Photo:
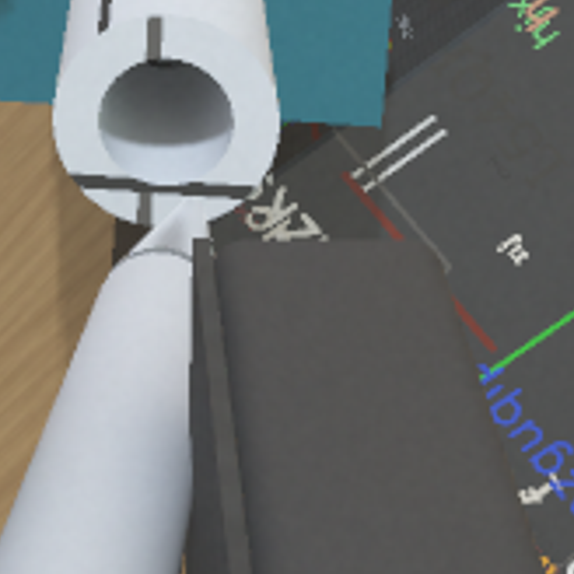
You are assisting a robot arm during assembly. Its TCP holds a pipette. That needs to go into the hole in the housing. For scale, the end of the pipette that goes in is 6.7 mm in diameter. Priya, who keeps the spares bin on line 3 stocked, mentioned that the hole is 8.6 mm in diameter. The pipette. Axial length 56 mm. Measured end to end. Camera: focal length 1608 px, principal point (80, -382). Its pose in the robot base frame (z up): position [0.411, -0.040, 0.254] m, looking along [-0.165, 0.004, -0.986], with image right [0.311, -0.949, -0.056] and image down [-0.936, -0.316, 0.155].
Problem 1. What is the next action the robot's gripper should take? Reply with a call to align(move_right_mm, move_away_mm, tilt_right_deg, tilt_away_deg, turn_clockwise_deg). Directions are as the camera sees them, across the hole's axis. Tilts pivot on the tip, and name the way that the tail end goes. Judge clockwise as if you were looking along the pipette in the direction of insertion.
align(-1.7, -5.2, 6, 11, 0)

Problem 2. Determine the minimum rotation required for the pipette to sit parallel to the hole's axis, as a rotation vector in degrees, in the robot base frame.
[9, -9, 0]

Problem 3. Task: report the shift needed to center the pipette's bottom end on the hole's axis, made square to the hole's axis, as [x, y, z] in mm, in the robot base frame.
[4.4, 3.3, 0.0]

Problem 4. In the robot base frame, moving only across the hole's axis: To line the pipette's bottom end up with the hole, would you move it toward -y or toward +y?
+y

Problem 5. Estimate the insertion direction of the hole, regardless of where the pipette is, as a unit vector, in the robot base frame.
[0.00, 0.00, -1.00]

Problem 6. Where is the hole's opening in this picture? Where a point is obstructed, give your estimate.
(165, 122)

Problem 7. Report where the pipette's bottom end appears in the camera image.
(193, 206)

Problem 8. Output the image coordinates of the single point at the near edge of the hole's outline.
(165, 58)

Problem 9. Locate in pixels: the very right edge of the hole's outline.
(233, 122)

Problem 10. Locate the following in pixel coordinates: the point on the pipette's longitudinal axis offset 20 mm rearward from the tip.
(156, 332)

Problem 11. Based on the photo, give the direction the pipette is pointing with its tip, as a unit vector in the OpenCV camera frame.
[0.16, 0.04, 0.99]

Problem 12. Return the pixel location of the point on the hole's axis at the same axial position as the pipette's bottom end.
(165, 128)

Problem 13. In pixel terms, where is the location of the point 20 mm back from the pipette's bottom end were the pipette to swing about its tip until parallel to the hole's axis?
(198, 410)

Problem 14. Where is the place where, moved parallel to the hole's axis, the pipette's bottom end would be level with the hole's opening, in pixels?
(193, 199)
